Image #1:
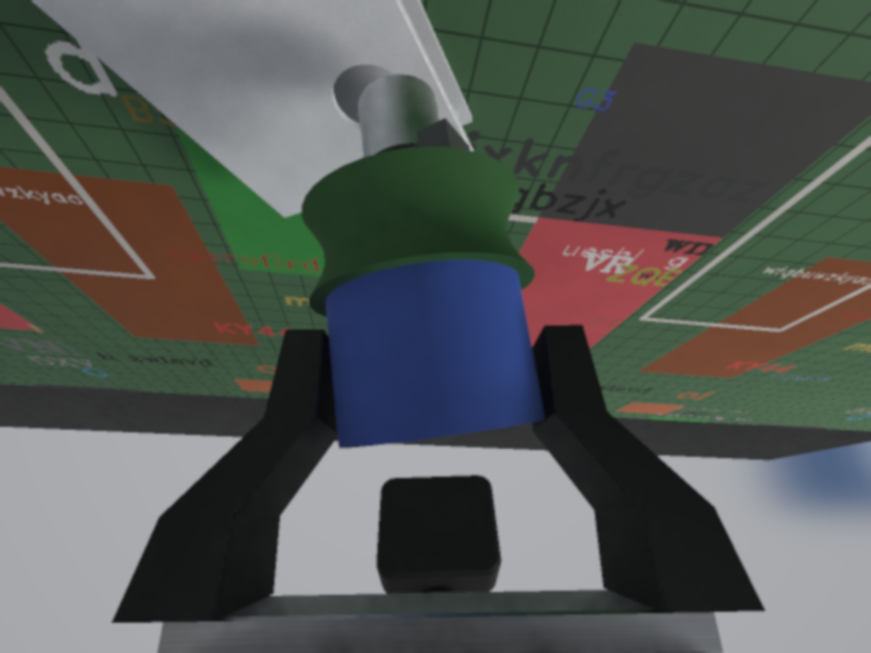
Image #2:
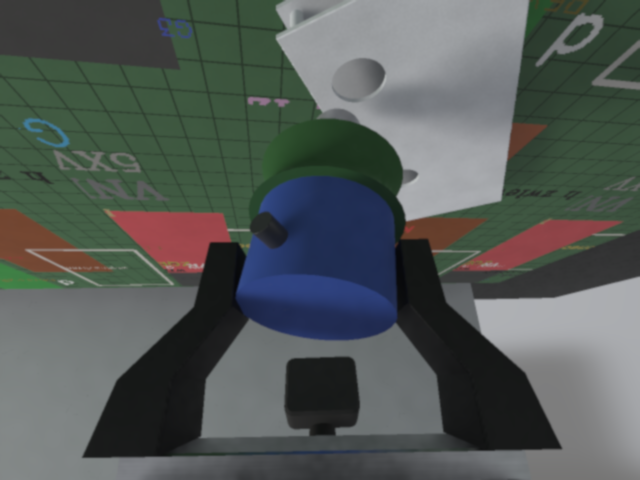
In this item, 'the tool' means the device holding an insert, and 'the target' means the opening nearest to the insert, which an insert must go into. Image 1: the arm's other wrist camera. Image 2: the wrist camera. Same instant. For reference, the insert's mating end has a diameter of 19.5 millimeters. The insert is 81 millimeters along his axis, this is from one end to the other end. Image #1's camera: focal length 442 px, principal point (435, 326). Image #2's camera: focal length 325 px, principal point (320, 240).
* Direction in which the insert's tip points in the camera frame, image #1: [-0.14, -0.97, 0.20]
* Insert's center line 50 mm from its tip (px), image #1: (423, 294)
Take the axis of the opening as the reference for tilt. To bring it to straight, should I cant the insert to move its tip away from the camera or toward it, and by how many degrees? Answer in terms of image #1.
Tip away from the camera, 12°
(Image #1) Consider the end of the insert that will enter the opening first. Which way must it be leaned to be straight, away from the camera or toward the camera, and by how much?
Away from the camera, 12°
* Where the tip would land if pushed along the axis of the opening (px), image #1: (399, 66)
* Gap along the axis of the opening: 14.0 mm
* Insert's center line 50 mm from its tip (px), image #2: (326, 224)
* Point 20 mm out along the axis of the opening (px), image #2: (363, 122)
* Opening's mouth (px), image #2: (358, 81)
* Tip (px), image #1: (396, 102)
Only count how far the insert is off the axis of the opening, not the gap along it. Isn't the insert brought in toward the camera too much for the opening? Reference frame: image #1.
Yes
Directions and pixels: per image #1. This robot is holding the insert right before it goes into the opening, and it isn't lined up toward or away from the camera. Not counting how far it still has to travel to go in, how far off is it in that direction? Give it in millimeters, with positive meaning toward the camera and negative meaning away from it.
+11.8 mm
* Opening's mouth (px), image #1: (371, 101)
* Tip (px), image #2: (337, 128)
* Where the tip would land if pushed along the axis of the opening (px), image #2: (335, 102)
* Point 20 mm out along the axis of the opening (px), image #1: (365, 152)
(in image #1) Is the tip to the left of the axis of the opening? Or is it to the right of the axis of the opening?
Right
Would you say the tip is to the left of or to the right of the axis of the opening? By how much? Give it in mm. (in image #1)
Right, 6.7 mm
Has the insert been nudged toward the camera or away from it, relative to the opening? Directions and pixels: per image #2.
Away from it
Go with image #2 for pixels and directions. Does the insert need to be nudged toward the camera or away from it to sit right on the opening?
Toward it
